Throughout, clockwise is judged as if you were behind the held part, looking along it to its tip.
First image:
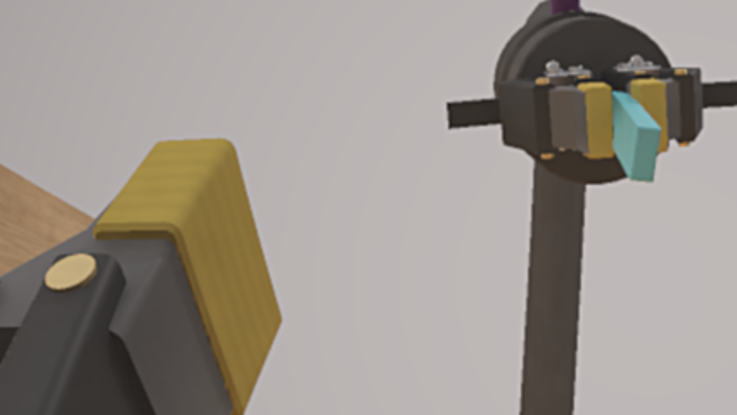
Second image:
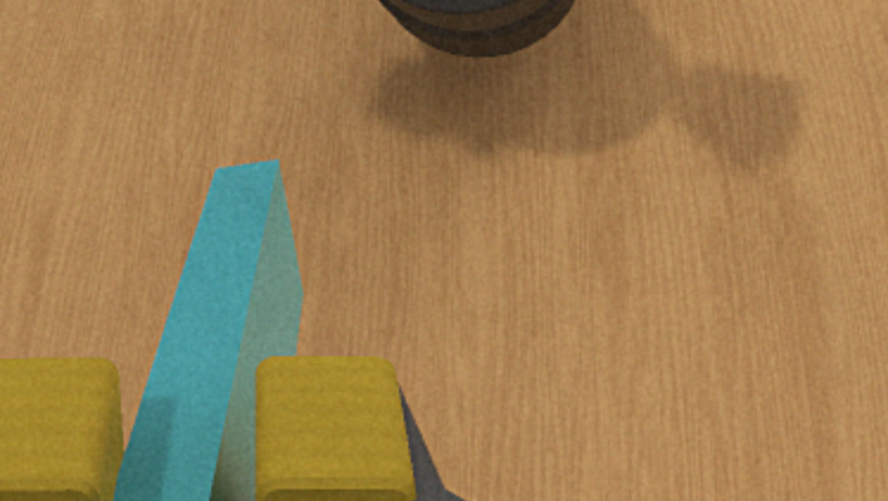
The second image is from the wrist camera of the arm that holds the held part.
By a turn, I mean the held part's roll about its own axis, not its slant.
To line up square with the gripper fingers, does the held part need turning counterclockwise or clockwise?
clockwise
